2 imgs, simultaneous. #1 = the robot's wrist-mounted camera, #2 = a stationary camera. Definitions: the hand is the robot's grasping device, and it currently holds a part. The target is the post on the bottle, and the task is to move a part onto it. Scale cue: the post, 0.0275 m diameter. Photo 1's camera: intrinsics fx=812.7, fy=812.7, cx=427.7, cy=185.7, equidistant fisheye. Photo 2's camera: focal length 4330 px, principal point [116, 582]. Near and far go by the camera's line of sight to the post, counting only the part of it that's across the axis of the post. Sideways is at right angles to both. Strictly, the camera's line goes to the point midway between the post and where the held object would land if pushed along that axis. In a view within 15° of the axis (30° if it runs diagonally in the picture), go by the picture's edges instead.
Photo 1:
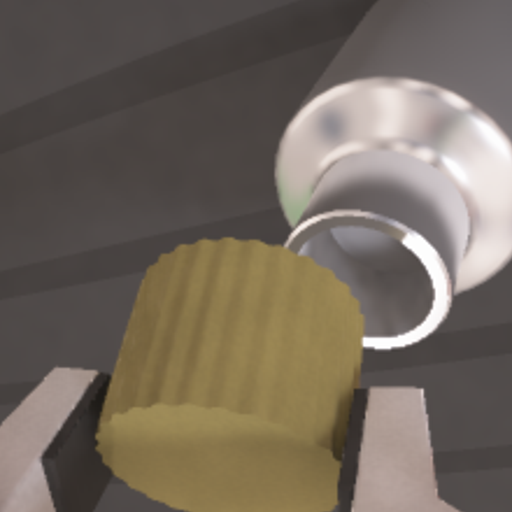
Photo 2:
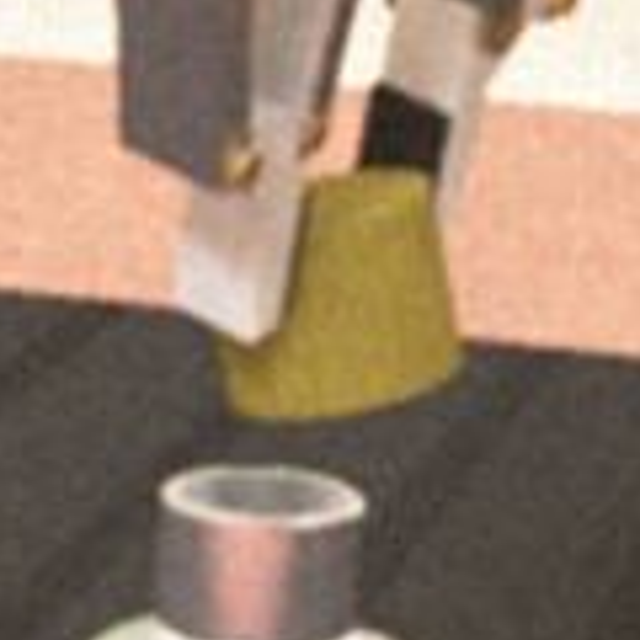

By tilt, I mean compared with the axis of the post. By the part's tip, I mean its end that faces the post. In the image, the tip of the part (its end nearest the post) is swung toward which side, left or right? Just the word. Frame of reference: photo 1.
left
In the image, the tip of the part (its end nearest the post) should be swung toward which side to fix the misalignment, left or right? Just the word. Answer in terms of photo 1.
right
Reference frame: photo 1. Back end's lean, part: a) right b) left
a
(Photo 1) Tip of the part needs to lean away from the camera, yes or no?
Yes
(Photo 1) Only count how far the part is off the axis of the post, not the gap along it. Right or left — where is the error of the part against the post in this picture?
Left
